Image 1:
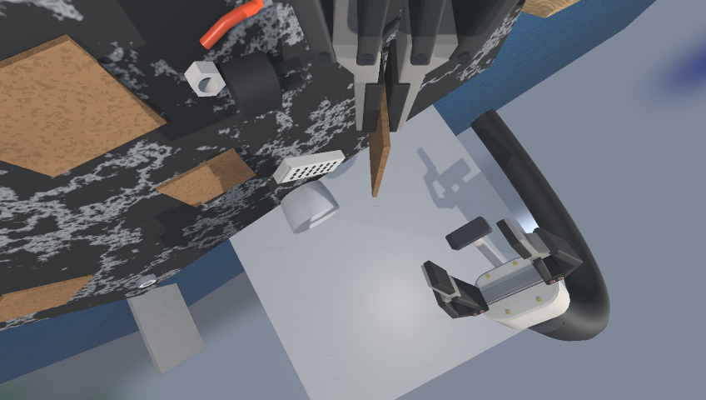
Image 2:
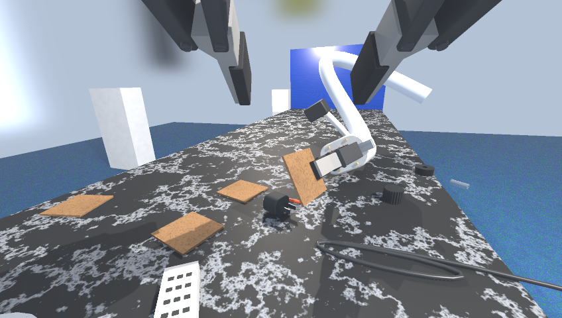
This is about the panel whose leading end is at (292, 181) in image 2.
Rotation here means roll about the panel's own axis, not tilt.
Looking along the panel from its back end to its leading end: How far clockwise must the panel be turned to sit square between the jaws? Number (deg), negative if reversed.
2

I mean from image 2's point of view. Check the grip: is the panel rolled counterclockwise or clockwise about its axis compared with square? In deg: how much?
clockwise, 2°

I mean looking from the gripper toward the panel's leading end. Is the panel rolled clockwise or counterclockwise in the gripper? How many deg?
counterclockwise, 2°
